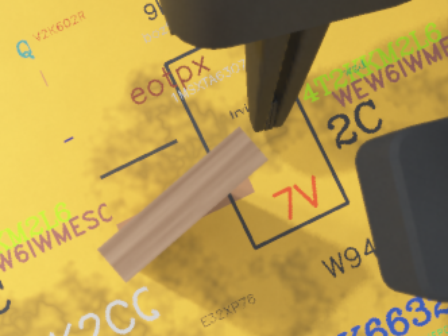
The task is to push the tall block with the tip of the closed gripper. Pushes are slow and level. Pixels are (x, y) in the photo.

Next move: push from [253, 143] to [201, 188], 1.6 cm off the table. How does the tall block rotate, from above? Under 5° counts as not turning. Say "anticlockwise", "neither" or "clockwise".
neither
